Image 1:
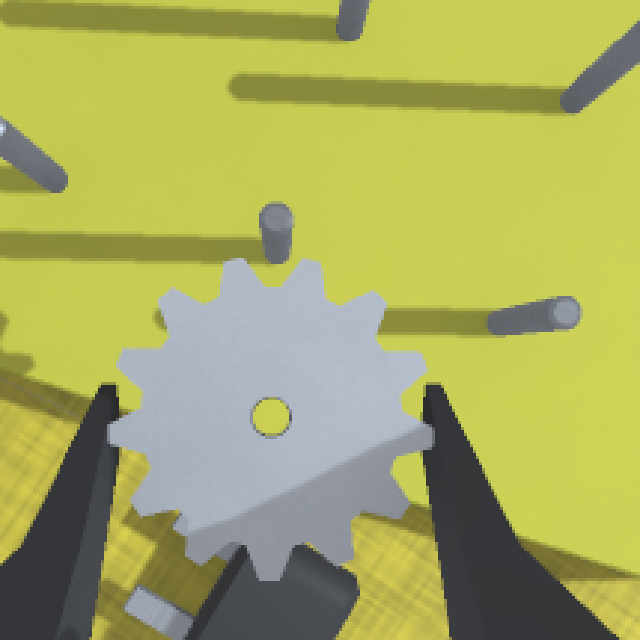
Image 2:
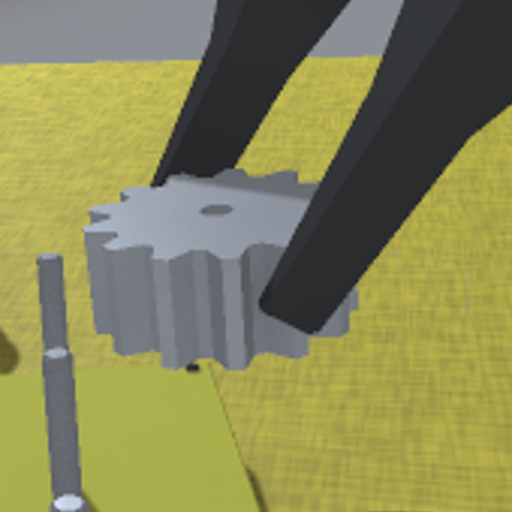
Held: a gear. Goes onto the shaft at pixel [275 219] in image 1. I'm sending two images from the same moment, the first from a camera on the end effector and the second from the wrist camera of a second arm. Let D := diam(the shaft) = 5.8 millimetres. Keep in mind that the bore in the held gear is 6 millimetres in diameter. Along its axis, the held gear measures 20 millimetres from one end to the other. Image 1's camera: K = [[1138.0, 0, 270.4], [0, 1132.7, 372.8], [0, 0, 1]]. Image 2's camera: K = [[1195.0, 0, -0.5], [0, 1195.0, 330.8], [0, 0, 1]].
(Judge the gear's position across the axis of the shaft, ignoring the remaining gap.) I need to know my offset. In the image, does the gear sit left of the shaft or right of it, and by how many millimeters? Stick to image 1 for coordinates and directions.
Left of it, 1 mm
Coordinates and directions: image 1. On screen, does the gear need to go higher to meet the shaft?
Yes
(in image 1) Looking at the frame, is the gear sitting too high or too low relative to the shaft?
Too low
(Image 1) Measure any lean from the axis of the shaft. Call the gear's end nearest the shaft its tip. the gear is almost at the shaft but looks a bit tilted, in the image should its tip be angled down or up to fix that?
its tip should be angled up.
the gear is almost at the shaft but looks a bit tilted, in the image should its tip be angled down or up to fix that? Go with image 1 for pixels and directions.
its tip should be angled up.
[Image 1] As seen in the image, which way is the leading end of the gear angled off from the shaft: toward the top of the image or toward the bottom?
bottom
